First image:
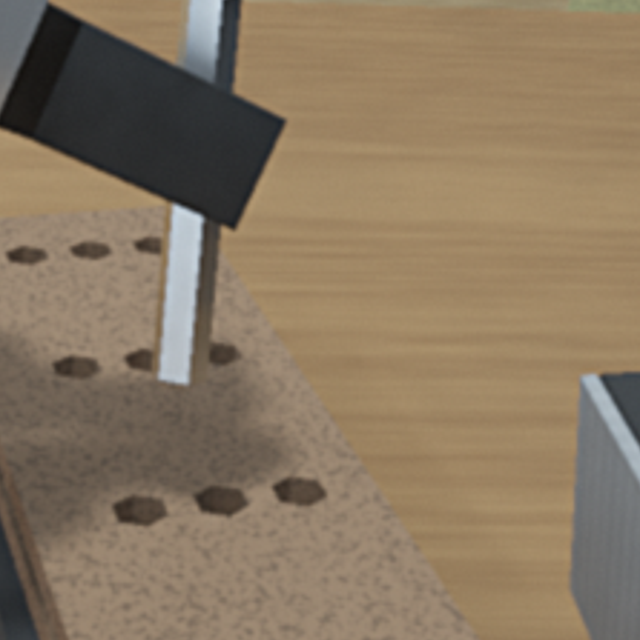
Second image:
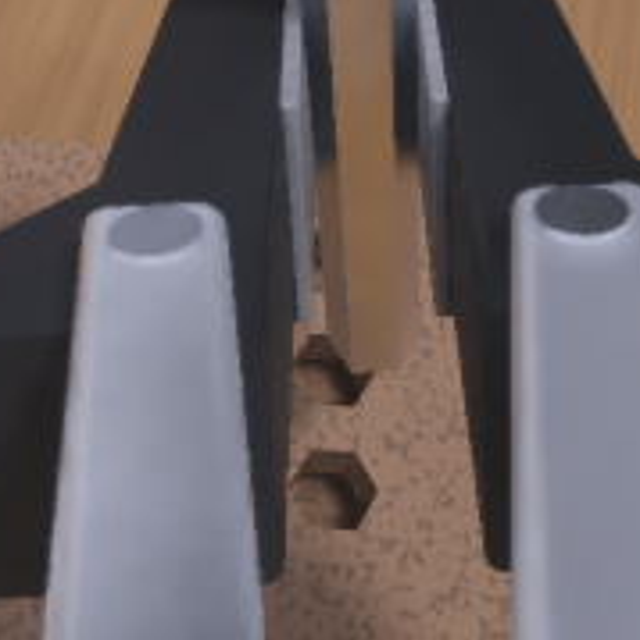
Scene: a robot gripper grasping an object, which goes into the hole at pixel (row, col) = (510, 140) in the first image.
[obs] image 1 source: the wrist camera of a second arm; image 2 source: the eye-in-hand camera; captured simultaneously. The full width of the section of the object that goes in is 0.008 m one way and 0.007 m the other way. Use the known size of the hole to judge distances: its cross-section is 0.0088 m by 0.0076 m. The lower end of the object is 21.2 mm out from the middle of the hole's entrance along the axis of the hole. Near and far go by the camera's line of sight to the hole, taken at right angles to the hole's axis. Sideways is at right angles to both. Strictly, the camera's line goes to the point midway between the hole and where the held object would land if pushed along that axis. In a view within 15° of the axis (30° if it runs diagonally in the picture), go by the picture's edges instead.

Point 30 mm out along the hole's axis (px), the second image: [402, 351]
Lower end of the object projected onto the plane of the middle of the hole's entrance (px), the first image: [174, 505]
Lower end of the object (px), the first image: [179, 379]
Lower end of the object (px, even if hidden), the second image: [374, 339]
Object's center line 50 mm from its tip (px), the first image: [210, 13]
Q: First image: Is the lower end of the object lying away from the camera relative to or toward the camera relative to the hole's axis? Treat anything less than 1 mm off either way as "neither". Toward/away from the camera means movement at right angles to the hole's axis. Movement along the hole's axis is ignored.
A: Away
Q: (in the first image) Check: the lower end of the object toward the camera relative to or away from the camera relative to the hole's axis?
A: Away
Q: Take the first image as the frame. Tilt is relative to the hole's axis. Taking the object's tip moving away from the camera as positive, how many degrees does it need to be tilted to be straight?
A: 14°
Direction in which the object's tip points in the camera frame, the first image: [-0.09, 0.95, 0.30]
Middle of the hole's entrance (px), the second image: [333, 489]
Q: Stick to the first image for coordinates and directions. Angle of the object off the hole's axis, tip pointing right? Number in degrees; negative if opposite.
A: -3
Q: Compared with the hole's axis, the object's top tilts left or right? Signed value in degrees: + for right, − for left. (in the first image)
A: +3
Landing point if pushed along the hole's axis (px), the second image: [329, 436]
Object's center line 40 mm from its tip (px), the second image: [359, 16]
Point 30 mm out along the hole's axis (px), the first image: [144, 327]
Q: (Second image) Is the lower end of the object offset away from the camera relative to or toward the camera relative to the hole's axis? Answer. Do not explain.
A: Away
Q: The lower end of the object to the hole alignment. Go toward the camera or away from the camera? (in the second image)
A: Toward
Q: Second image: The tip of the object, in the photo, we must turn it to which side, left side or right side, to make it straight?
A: left
